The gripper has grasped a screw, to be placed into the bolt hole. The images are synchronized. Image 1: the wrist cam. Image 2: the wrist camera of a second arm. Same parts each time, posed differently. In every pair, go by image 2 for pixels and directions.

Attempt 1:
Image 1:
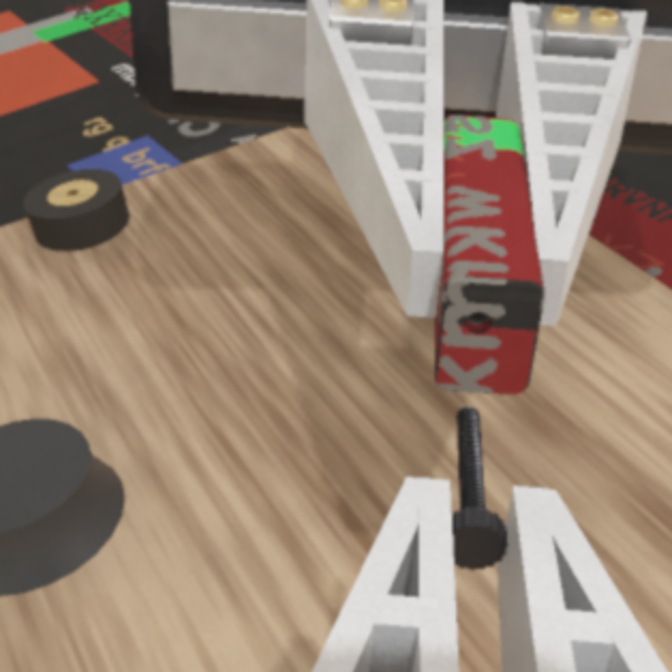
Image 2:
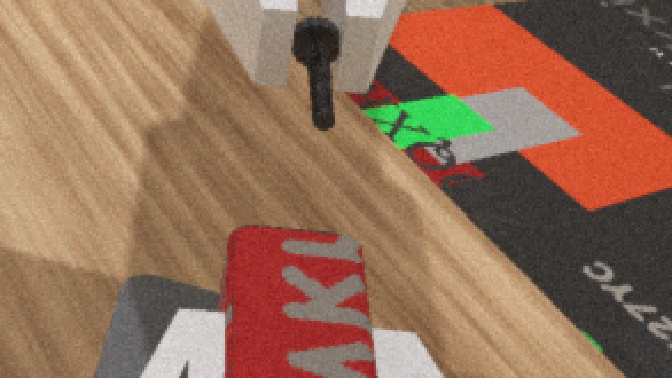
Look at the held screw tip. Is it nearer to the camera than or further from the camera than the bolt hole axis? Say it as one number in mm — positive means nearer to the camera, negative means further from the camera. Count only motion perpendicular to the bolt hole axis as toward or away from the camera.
4
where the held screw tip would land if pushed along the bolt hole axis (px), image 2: [335, 252]
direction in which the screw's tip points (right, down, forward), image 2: [-0.05, 0.54, -0.84]

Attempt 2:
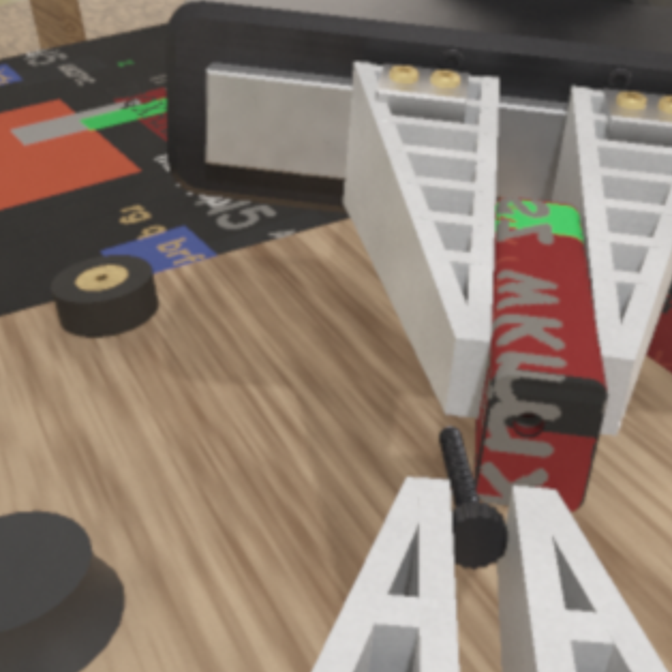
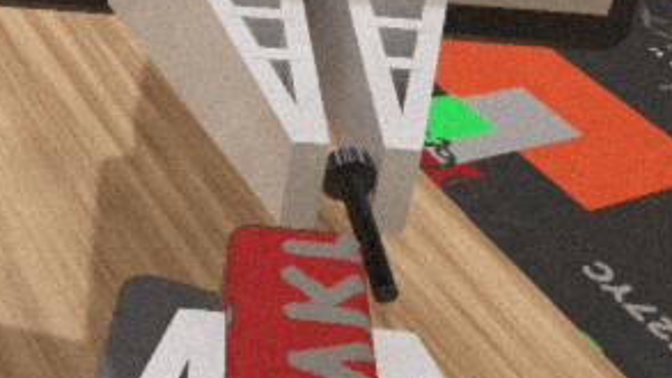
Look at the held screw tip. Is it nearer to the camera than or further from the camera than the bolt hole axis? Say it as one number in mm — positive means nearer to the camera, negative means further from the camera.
-4
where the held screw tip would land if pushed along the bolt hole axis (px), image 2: [387, 304]
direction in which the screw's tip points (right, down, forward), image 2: [0.10, 0.63, -0.77]

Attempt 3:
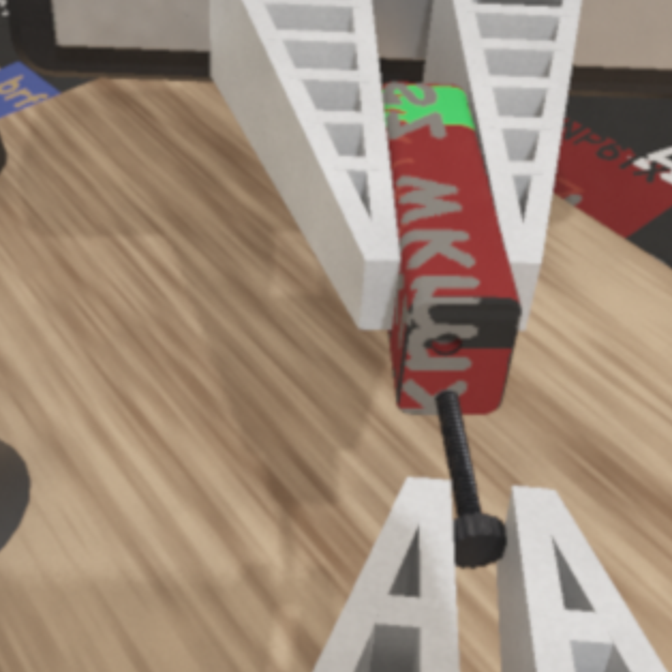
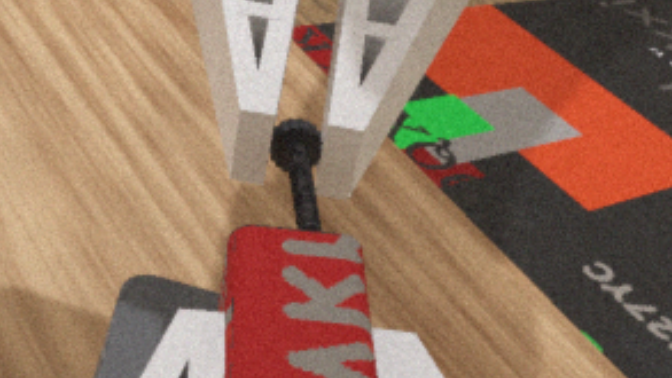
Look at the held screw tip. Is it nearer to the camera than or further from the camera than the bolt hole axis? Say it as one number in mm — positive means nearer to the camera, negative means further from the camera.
-1
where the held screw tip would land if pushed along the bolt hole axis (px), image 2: [313, 284]
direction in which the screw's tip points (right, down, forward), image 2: [-0.01, 0.48, -0.88]

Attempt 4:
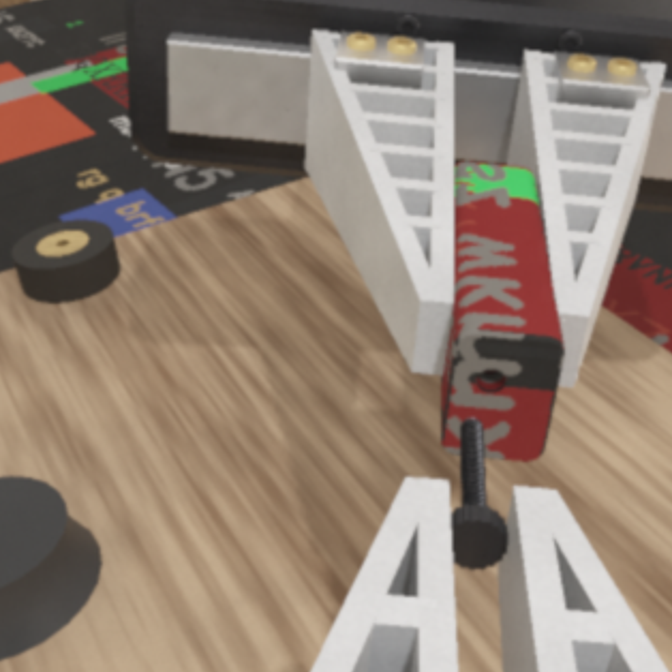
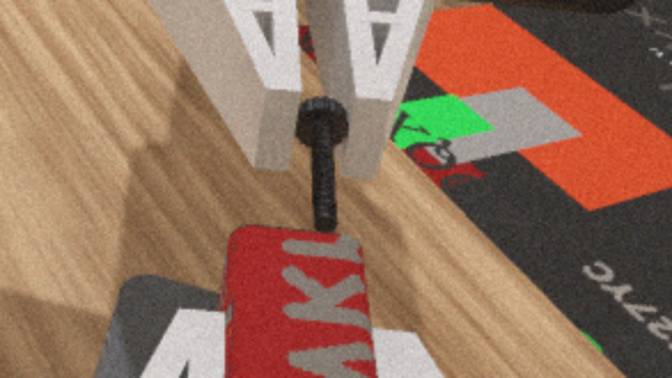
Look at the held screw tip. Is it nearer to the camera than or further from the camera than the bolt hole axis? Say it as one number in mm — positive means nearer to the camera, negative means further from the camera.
-1
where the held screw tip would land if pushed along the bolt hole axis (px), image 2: [330, 283]
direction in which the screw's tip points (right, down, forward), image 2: [-0.07, 0.58, -0.81]
